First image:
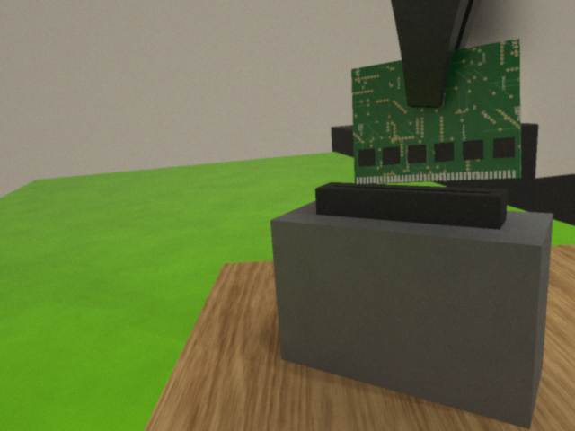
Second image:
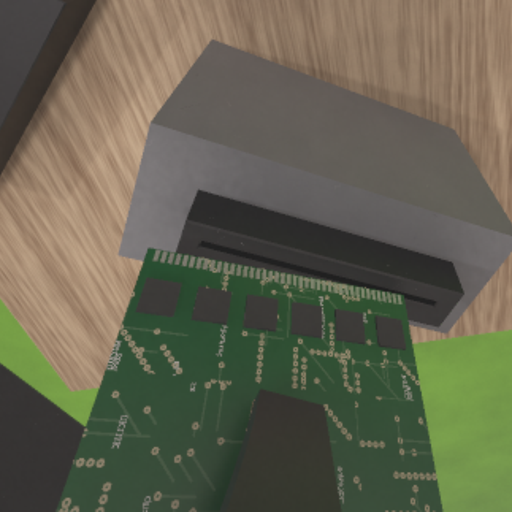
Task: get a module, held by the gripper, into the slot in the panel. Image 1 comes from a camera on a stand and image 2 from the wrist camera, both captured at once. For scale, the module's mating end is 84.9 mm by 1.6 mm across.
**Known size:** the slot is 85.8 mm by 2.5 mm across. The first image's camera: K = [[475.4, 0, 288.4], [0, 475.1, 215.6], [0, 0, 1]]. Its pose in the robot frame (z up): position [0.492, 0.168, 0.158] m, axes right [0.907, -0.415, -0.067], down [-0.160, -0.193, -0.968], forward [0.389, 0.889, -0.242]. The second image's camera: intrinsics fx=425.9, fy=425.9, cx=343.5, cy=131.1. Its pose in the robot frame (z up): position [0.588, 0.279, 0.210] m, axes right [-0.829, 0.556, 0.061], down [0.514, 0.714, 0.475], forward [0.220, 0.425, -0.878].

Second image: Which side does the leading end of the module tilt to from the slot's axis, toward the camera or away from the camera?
Toward
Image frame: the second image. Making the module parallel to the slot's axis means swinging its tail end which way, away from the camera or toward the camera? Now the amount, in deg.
Toward, 11°
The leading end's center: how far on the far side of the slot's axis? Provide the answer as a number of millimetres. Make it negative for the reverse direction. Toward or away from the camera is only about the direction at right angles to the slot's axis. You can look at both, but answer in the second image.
-6.4
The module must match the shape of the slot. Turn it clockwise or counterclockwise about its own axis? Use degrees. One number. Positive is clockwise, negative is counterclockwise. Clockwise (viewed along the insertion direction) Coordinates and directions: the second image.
0
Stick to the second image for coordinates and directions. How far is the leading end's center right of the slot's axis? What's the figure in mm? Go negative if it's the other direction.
-12.9
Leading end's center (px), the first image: [430, 181]
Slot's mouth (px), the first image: [404, 189]
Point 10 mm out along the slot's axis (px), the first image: [404, 170]
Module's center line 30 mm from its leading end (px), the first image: [429, 123]
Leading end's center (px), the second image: [287, 274]
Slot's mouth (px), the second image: [325, 276]
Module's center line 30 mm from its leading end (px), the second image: [282, 374]
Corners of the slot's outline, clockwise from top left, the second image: [204, 242], [434, 301], [430, 306], [202, 248]
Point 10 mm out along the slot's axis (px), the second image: [326, 300]
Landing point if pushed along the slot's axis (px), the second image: [287, 263]
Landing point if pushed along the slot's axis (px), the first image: [430, 190]
